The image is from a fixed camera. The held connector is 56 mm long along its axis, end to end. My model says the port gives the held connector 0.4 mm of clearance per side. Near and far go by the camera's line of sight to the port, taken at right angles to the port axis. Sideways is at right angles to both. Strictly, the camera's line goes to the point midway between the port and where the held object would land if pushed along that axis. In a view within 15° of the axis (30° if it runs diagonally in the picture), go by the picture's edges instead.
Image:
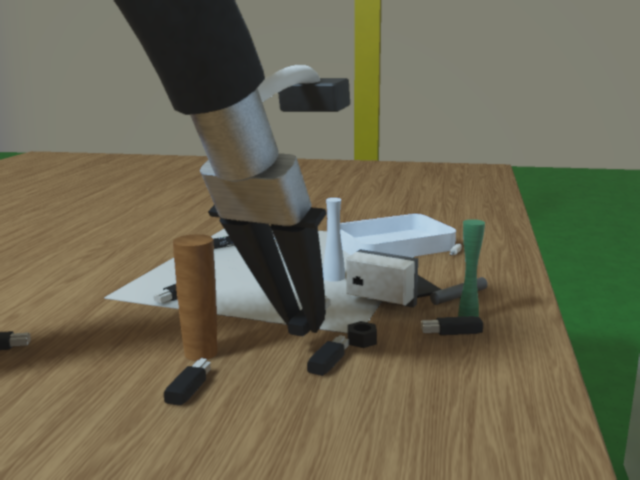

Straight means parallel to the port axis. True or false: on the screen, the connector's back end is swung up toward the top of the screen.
False
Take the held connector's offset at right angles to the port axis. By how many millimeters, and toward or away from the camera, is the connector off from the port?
5.4 mm toward the camera.
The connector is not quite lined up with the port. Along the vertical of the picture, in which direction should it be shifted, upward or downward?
Downward
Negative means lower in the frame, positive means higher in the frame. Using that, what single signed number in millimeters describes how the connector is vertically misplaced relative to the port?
+3.2 mm
